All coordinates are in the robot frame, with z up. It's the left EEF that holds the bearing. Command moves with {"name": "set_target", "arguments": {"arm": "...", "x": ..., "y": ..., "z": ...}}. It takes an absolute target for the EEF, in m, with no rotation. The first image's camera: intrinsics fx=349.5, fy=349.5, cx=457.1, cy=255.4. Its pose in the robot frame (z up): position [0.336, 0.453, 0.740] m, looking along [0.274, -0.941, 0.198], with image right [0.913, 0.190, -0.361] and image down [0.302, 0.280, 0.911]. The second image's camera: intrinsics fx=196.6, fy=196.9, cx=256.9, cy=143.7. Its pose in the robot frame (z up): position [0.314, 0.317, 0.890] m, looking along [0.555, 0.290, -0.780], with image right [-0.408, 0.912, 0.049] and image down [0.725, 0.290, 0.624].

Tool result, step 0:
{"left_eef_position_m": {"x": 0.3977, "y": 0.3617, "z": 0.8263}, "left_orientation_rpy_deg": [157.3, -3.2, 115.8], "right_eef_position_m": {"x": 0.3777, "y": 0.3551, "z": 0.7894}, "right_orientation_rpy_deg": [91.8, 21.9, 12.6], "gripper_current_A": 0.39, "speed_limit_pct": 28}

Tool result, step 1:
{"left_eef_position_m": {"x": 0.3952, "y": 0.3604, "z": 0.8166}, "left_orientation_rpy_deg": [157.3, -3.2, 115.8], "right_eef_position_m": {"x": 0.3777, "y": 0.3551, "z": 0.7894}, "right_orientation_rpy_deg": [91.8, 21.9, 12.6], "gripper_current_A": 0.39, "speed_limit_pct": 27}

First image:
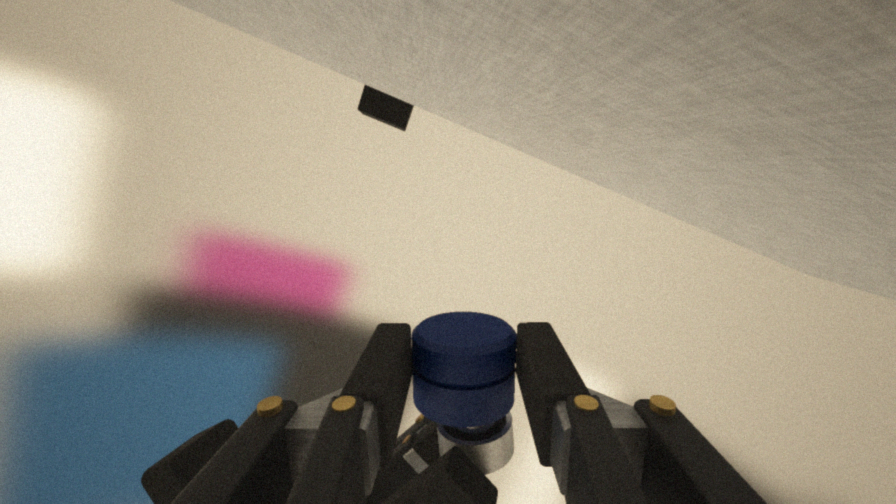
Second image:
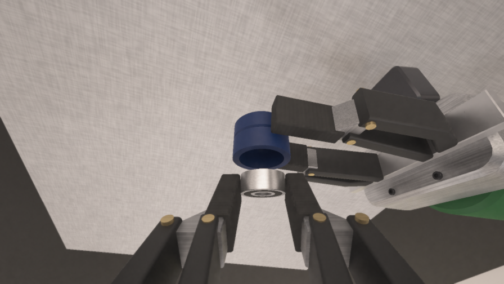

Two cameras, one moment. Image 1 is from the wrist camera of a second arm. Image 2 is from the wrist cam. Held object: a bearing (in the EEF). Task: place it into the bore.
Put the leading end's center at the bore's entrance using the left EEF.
{"name": "set_target", "arguments": {"arm": "left", "x": 0.3893, "y": 0.3574, "z": 0.8101}}
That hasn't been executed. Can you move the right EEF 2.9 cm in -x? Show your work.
Now at {"x": 0.3777, "y": 0.3551, "z": 0.7894}
Move by {"x": -0.0290, "y": 0.0000, "z": 0.0000}
x: 0.3777 - 0.0290 = 0.3487
y: 0.3551 + 0.0000 = 0.3551
z: 0.7894 + 0.0000 = 0.7894
So: {"name": "set_target", "arguments": {"arm": "right", "x": 0.3487, "y": 0.3551, "z": 0.7894}}
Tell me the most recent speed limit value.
27%
